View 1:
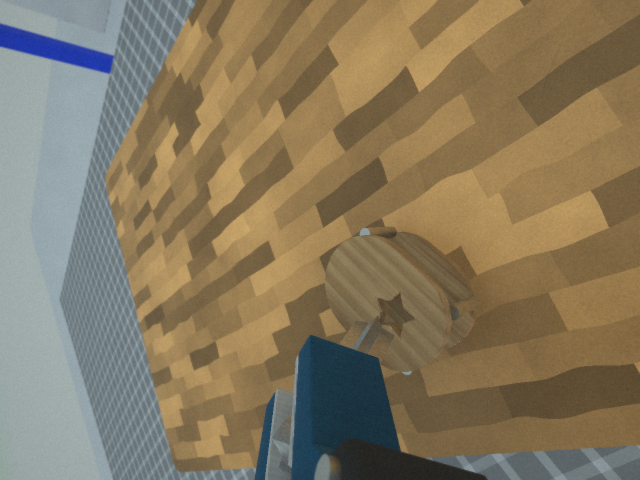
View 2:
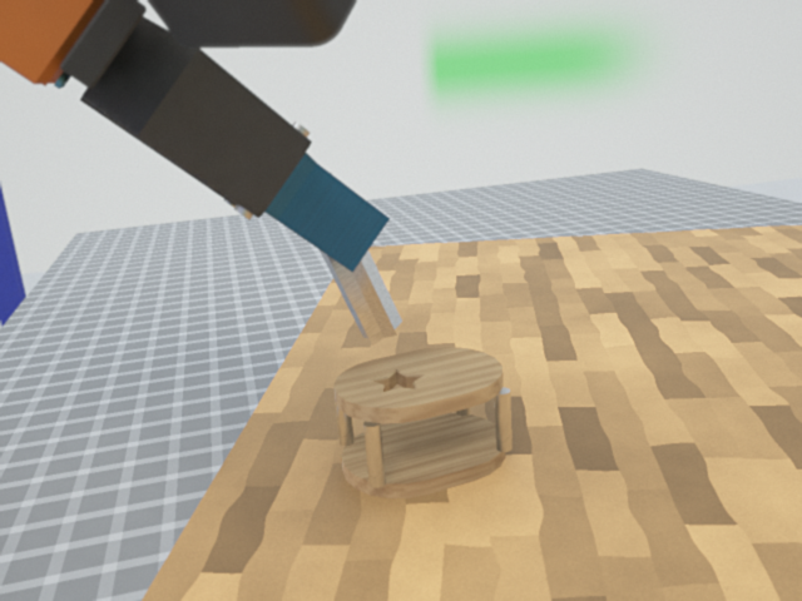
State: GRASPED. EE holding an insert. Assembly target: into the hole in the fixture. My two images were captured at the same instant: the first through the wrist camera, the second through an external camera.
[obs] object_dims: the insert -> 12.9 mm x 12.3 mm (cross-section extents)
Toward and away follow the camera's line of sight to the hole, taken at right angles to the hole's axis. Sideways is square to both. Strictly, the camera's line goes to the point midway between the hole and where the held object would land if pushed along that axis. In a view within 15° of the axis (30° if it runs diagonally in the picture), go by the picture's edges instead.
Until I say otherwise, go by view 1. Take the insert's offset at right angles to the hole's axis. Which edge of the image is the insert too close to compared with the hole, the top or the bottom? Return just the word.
bottom

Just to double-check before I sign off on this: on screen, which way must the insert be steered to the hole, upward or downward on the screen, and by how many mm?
Upward, 3 mm

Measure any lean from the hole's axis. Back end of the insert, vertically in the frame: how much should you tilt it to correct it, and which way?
19°, up

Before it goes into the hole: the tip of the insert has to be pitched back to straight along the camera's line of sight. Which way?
Toward the lens

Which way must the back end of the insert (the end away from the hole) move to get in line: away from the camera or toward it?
Away from the camera

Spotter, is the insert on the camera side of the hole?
Yes
